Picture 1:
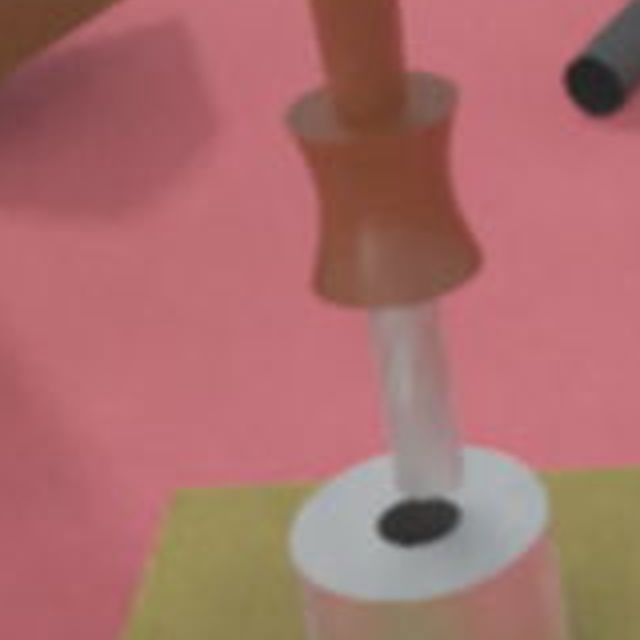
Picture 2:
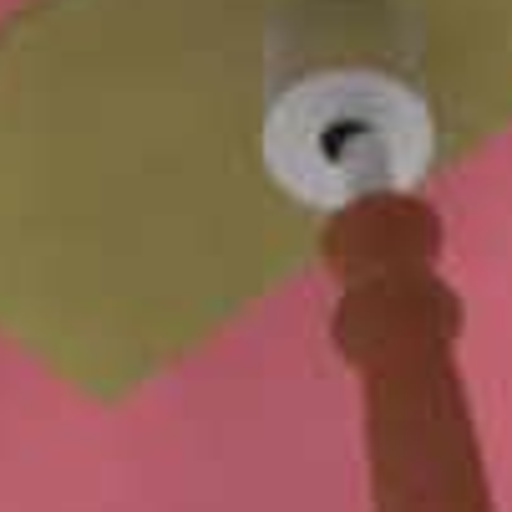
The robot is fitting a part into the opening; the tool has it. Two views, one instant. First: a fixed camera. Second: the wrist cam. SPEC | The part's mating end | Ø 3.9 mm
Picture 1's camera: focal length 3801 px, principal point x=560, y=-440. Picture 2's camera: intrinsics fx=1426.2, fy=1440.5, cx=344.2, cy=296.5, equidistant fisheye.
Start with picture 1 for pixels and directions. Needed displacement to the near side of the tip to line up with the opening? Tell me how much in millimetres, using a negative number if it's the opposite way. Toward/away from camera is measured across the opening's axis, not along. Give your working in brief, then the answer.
Picture 1: tip at x=431, y=482, opening at x=418, y=521
Picture 2: tip at x=364, y=152, opening at x=347, y=142
Let g be the gap along the axis, d the offset away from picture 1's camera, and s the offset to the right in picture 1
s ≈ 1.0 mm
In picture 1 it looks 1.9 mm out along the axis: 0.83 g + 0.56 d = 1.9
In picture 2 it looks 0.8 mm out along the axis: 0.59 g - 0.66 d + 0.47 s = 0.8
Solving: g = 1.6 mm, d = 1.0 mm
Final answer: 1.0

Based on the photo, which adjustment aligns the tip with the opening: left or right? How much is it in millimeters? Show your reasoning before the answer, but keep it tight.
Tip at x=431, y=482, opening at x=418, y=521
Gap along the axis ≈ 1.7 mm
Pushed straight in, it lands at x=435, y=507
Its miss has a component of 19.1 px right
Scale that way ≈ 18.32 px/mm
Offset = 19.1 / 18.32 = 1.0 mm
Final answer: left, 1.0 mm

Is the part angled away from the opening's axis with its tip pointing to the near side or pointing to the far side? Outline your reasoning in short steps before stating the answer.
If it were straight, the part would be seen about 57° from end-on
It's seen about 62° from end-on
Its tail end leans 62 - 57 = 5° to the far side, so its tip points to the near side
Final answer: near side

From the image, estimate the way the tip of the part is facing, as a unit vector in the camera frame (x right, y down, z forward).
[0.13, 0.96, 0.25]

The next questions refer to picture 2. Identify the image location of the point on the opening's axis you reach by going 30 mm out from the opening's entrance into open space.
x=358, y=408

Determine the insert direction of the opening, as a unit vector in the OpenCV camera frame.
[-0.02, -0.67, 0.74]

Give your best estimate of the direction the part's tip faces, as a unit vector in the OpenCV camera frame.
[-0.09, -0.62, 0.78]

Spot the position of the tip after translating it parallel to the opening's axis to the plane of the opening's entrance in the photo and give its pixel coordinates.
x=364, y=140

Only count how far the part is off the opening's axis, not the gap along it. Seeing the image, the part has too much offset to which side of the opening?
The right

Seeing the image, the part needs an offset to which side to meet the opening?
The left

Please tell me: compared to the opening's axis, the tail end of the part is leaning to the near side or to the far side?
near side

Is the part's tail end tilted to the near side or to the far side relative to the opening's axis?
near side

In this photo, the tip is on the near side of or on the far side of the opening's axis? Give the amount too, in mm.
near side, 0.2 mm
